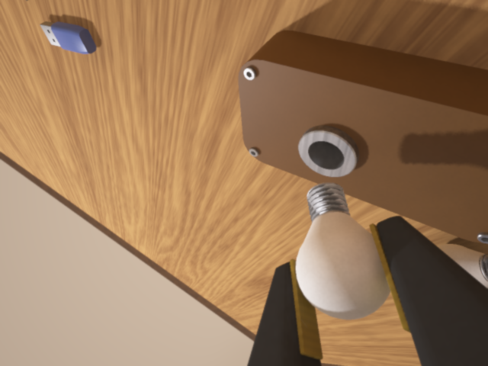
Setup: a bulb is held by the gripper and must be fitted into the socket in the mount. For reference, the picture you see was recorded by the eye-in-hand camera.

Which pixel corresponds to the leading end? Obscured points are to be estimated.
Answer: (324, 193)
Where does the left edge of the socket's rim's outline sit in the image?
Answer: (308, 147)
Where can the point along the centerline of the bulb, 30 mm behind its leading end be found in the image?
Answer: (345, 281)
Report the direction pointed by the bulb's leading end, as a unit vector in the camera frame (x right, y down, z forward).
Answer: [-0.01, -0.74, 0.67]
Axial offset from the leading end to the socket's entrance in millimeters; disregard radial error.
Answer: 14.5 mm
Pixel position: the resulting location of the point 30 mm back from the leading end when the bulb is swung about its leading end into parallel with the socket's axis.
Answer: (284, 270)
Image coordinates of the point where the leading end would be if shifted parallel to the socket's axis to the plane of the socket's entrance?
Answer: (339, 164)
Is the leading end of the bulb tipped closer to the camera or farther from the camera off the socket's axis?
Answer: farther
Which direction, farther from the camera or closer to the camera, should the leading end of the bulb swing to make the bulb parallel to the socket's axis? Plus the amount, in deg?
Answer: closer, 10°
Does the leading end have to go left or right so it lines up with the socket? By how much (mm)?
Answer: left, 5.7 mm
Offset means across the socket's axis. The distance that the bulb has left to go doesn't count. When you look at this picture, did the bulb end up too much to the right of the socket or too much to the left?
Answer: right
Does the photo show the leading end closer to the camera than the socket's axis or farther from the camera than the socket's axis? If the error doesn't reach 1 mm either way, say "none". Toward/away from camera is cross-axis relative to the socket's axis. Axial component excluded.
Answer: none
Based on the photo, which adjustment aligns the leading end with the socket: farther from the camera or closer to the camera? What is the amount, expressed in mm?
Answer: closer, 0.6 mm
